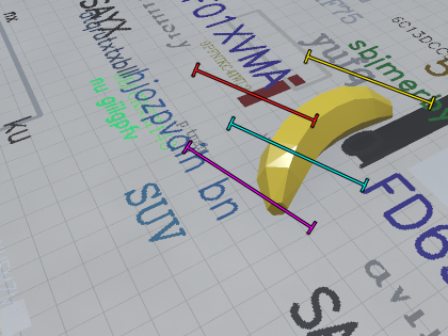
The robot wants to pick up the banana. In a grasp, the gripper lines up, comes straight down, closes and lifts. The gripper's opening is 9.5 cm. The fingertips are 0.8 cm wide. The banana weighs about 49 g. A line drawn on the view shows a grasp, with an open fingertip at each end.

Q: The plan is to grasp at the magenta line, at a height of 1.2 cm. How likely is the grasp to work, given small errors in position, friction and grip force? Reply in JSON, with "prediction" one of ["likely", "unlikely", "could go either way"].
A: {"prediction": "unlikely"}
